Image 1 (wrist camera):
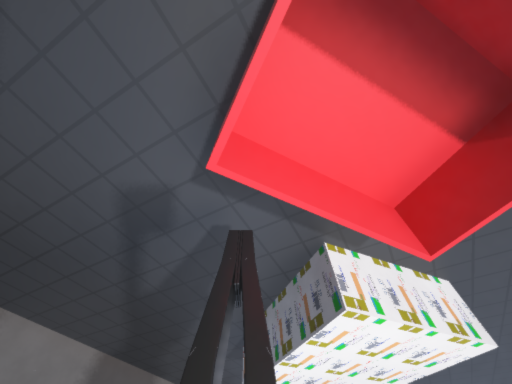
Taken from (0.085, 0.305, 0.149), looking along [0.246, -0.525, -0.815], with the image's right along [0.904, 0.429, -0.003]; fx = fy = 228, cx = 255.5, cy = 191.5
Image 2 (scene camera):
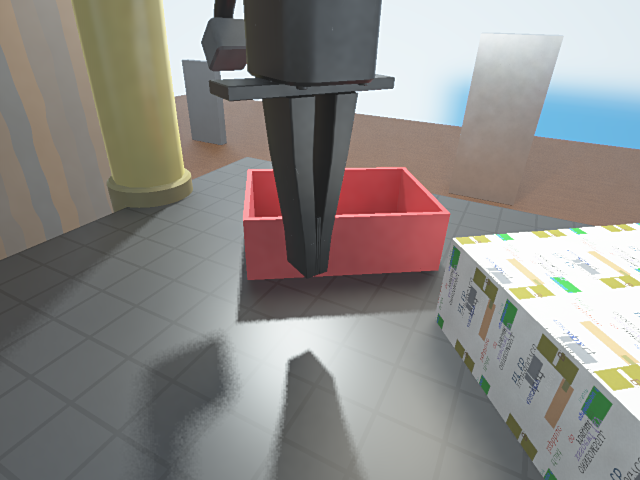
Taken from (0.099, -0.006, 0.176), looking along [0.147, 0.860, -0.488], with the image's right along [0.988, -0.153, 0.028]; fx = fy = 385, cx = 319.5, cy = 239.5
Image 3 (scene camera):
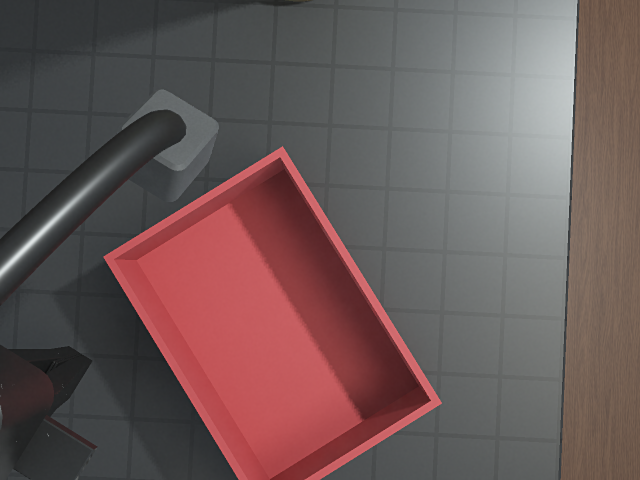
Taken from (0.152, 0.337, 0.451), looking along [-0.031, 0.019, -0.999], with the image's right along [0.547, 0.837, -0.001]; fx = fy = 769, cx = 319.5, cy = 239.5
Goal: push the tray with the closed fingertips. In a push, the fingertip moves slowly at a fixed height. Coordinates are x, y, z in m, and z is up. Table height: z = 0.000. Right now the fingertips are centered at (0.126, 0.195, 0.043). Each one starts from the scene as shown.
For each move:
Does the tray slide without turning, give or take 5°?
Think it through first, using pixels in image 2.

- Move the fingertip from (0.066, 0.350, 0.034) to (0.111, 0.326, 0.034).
Center of mass: (335, 223)
Path: (225, 190) to (273, 198)
The line of the push goes through the center of mass.
That leaves almost no lever to turn it.
Answer: Yes.

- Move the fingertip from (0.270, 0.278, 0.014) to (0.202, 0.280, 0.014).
Center of mass: (335, 223)
Path: (453, 233) to (379, 236)
Looking along the push, its line passes 0.018 m left of the center of mass.
Pushing on the left turns it clockwise.
Answer: No.

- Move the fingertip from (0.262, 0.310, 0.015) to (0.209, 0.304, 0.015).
Center of mass: (335, 223)
Path: (430, 217) to (379, 222)
The line of the push goes through the center of mass.
That leaves almost no lever to turn it.
Answer: Yes.

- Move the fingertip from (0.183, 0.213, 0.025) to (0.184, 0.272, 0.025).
Center of mass: (335, 223)
Path: (382, 268) to (364, 230)
Looking along the push, its line passes 0.020 m right of the center of mass.
Pushing on the right turns it counterclockwise.
Answer: No.

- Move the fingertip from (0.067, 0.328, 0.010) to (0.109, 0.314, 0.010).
Center of mass: (335, 223)
Path: (227, 222) to (272, 227)
Looking along the push, its line passes 0.004 m right of the center of mass.
That leaves almost no lever to turn it.
Answer: Yes.

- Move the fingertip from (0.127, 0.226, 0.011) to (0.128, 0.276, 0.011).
Center of mass: (335, 223)
Path: (303, 279) to (297, 245)
Looking along the push, its line passes 0.036 m left of the center of mass.
Pushing on the left turns it clockwise.
Answer: No.

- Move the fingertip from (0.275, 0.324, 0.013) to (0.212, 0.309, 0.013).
Center of mass: (335, 223)
Path: (436, 212) to (381, 221)
Looking along the push, its line passes 0.001 m left of the center of mass.
That leaves almost no lever to turn it.
Answer: Yes.

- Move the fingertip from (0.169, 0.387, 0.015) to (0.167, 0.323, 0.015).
Center of mass: (335, 223)
Path: (323, 190) to (332, 215)
Looking along the push, its line passes 0.001 m left of the center of mass.
That leaves almost no lever to turn it.
Answer: Yes.
